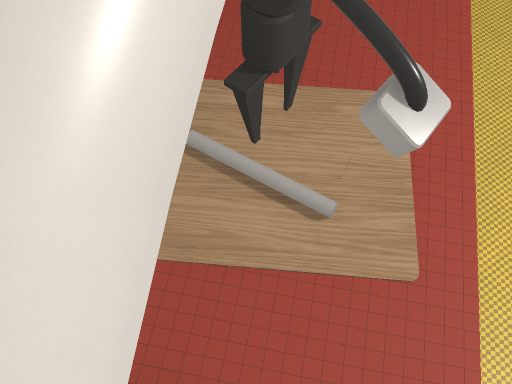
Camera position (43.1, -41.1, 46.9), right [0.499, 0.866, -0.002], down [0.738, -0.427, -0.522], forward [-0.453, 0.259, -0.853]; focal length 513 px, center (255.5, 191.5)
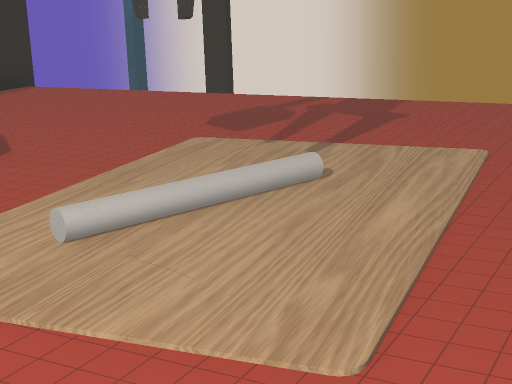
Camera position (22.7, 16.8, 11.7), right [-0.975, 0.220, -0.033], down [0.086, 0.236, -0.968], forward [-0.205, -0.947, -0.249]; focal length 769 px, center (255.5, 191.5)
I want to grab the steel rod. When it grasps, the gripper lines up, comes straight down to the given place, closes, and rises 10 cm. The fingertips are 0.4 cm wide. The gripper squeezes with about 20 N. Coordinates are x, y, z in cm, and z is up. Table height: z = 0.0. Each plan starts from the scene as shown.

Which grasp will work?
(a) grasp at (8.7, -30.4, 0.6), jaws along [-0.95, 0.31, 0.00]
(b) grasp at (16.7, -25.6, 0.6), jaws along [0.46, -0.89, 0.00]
(b)
